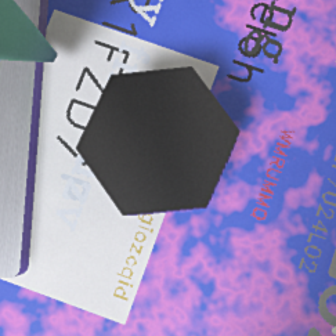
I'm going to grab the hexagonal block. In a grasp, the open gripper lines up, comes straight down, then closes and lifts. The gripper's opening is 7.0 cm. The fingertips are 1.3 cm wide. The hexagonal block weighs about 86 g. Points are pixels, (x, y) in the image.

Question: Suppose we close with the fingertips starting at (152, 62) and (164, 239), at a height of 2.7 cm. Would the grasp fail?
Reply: No.
